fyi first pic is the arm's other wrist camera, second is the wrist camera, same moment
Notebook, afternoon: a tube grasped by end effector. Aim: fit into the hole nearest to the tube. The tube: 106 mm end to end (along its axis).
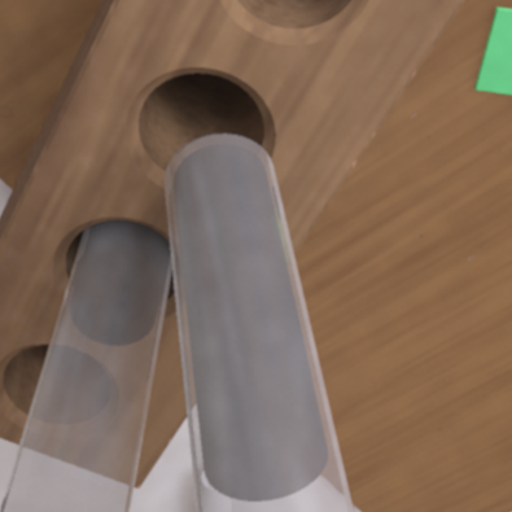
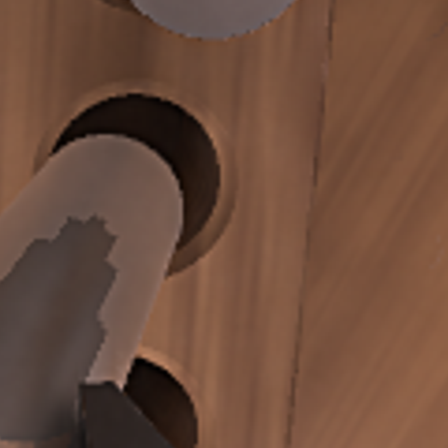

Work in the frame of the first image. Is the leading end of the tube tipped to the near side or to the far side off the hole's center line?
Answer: Near side
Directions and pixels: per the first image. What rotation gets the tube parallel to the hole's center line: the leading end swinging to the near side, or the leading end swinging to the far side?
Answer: Far side
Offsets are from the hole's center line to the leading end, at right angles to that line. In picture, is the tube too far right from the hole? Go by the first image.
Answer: Yes
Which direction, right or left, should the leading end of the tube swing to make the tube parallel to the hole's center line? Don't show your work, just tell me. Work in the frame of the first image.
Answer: Right
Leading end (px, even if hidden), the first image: [219, 175]
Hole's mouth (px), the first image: [200, 135]
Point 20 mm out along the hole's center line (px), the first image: [189, 198]
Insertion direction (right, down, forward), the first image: [0.01, -0.55, 0.83]
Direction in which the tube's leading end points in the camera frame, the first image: [-0.15, -0.62, 0.77]
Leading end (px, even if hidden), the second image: [107, 208]
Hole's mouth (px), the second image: [134, 183]
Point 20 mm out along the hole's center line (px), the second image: [148, 219]
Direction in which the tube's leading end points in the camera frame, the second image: [0.20, -0.24, 0.95]
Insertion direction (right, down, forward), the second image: [0.02, -0.25, 0.97]
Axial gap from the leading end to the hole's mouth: 0.0114 m
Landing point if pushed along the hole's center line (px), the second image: [102, 188]
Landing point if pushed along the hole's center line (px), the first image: [223, 141]
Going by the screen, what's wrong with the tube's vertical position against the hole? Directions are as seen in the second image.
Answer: It's low
